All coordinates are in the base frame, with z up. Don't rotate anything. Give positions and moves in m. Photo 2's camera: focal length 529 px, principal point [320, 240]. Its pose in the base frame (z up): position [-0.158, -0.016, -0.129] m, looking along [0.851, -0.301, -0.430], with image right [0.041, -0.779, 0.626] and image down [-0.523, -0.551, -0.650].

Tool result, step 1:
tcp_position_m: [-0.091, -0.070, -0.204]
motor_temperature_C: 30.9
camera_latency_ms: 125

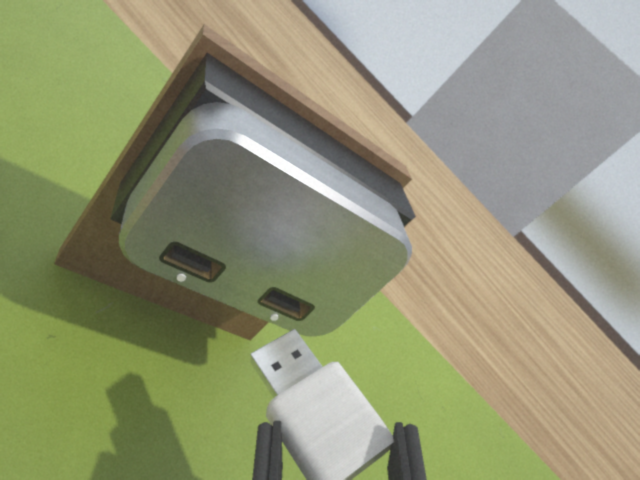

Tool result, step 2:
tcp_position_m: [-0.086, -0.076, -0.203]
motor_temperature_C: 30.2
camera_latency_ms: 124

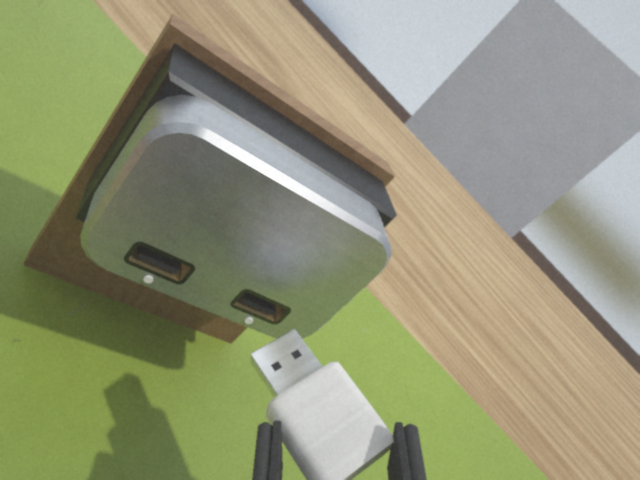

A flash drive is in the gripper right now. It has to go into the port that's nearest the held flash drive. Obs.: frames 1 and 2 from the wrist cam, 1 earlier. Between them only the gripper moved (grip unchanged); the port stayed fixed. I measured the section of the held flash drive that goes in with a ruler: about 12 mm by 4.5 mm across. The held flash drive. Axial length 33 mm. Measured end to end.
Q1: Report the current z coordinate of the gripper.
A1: -0.203
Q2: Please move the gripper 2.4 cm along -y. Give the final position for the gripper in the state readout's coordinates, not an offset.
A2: [-0.086, -0.100, -0.203]
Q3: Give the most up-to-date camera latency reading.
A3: 124 ms
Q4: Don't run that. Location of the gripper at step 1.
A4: [-0.091, -0.070, -0.204]
